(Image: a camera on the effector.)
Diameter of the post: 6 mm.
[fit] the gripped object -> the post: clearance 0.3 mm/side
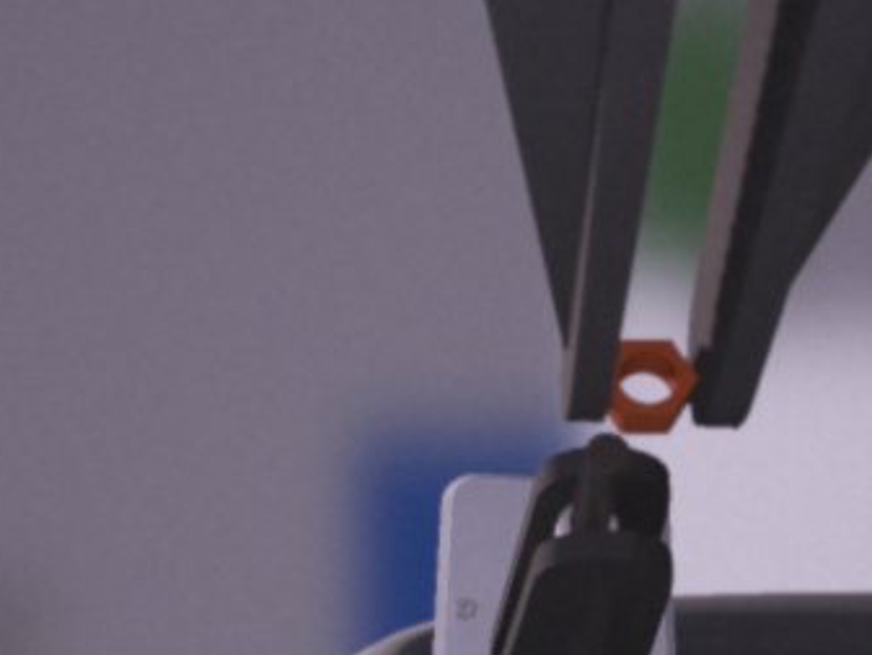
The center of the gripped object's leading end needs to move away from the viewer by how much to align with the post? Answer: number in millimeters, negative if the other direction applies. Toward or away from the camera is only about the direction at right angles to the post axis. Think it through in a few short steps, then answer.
Leading end at x=643, y=398, post at x=608, y=451
Gap along the axis ≈ 11.0 mm
Pushed straight on, it lands at x=629, y=445
Its miss has a component of 11.7 px away from the viewer
Scale that way ≈ 6.95 px/mm
Offset = 11.7 / 6.95 = 1.7 mm
So: -1.7
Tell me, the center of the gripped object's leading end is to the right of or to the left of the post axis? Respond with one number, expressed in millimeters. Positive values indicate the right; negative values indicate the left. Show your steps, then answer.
Leading end at x=643, y=398, post at x=608, y=451
Gap along the axis ≈ 11.0 mm
Pushed straight on, it lands at x=629, y=445
Its miss has a component of 18.1 px to the right
Scale that way ≈ 7.98 px/mm
Offset = 18.1 / 7.98 = 2.3 mm
So: 2.3
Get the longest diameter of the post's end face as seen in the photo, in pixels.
46 px
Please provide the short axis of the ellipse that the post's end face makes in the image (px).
40 px
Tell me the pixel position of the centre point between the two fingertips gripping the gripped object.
x=643, y=402
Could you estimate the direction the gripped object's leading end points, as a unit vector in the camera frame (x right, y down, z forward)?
[0.02, 0.34, 0.94]
